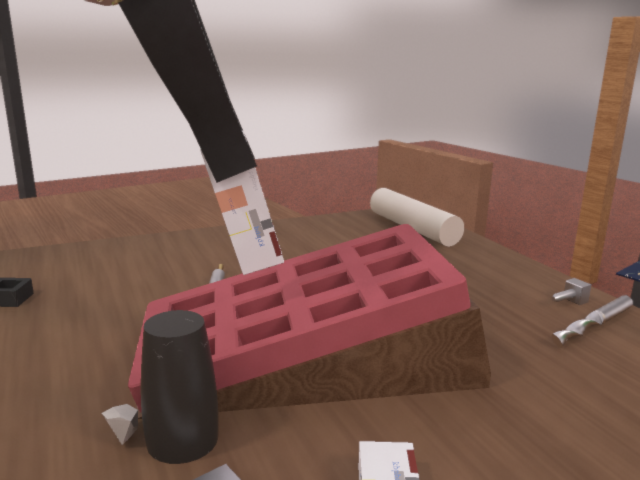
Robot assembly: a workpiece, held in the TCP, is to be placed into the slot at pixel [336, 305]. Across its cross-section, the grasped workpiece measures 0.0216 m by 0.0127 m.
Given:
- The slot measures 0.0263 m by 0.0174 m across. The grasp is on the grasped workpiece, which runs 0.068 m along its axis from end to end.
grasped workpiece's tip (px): [263, 264]
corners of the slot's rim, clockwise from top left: [308, 306], [357, 290], [366, 305], [314, 321]
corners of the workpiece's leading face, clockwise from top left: [243, 265], [280, 254], [283, 263], [244, 274]
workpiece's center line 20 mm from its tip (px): [251, 229]
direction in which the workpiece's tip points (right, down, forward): [0.25, 0.89, 0.39]
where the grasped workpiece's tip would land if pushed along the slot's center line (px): [275, 303]
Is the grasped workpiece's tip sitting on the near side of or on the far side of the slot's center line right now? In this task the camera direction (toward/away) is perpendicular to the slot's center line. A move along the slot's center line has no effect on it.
far side
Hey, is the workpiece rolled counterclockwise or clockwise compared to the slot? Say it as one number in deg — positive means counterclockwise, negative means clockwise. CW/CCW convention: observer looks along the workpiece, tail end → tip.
-0.8
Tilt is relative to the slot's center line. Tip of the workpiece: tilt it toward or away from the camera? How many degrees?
Toward, 1.9°
